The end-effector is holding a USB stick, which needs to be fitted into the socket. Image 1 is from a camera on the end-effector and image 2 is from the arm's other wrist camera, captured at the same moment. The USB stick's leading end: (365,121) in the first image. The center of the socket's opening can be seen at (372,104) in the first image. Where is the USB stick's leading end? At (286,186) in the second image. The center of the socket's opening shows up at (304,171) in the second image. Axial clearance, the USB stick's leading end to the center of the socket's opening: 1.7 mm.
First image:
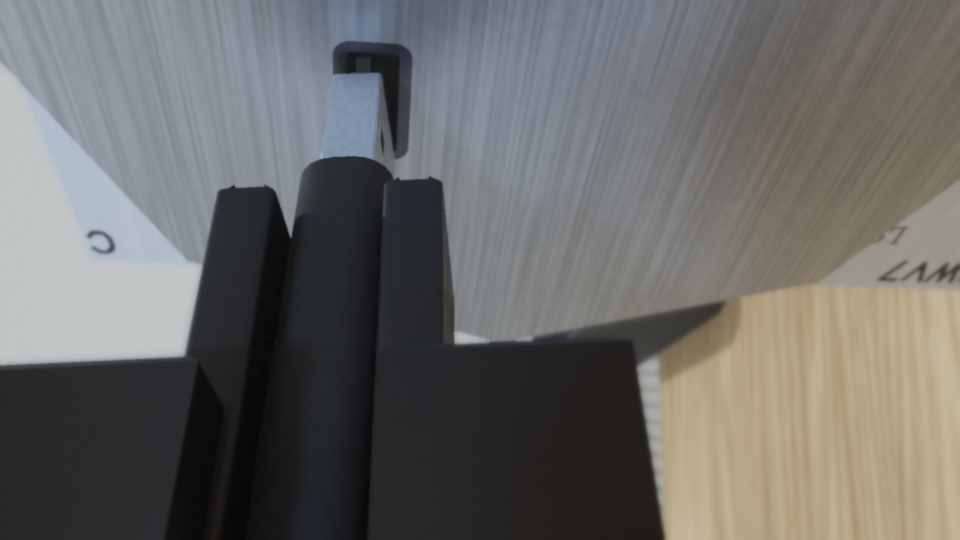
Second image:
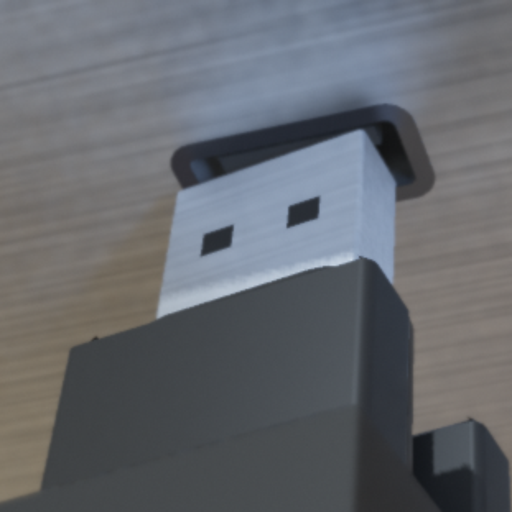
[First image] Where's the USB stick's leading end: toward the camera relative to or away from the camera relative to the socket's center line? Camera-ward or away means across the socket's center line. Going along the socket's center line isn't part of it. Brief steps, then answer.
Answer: The first image: tip at (365,121), socket at (372,104)
The second image: tip at (286,186), socket at (304,171)
Let g be the gap along the axis, d the offset away from the first image's camera, and s the offset to the right in the first image
s ≈ -0.5 mm
In the first image it looks 1.7 mm out along the axis: 0.67 g + 0.74 d = 1.7
In the second image it looks -0.9 mm across the axis (right is positive): -0.93 d + 0.37 s = -0.9
Solving: g = 1.7 mm, d = 0.8 mm
Answer: Away

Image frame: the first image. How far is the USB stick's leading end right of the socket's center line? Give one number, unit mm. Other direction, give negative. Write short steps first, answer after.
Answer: Tip at (365,121), socket at (372,104)
Gap along the axis ≈ 1.7 mm
Pushed straight in, it lands at (366,109)
Its miss has a component of 5.7 px left
Scale that way ≈ 10.39 px/mm
Offset = 5.7 / 10.39 = 0.5 mm
Answer: -0.5

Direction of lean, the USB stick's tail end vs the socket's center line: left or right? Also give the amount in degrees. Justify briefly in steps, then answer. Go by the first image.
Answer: Tip at (365,121)
30 mm back along its center line: (338,392)
If it were straight, that would be at (347,396)
The difference has a component of 8.8 px left
At about 13.43 px/mm, that's 8.8 / 13.43 = 0.7 mm
Its tail end leans asin(0.7 / 30) = 1° that way, so its tip points right
Answer: Left, 1 degree

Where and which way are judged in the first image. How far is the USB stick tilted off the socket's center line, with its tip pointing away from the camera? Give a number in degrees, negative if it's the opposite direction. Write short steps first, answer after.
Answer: If it were straight, the USB stick would be seen about 43° from end-on
It's seen about 42° from end-on
Its tail end leans 43 - 42 = 1° toward the camera, so its tip points away from the camera
Answer: 1

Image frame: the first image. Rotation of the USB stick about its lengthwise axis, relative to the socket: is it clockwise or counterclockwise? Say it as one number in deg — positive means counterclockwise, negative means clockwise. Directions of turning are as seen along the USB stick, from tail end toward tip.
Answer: 8

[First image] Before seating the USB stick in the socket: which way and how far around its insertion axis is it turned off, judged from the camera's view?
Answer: counterclockwise 8°

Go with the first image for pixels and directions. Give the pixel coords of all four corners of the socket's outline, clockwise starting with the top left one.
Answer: (344,50), (400,54), (396,151), (347,149)

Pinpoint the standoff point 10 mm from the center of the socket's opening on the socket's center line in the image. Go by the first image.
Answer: (367,179)

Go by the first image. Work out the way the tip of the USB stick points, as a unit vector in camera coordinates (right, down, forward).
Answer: [-0.01, -0.78, 0.62]

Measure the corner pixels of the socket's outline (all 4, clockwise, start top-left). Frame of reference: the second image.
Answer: (187,160), (392,118), (418,182), (221,221)

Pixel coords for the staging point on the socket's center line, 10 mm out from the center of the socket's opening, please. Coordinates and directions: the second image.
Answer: (291,295)

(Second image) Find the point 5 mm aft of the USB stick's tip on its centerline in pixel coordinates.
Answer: (280,245)

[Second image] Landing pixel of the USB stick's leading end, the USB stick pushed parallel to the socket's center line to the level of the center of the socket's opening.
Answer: (289,166)
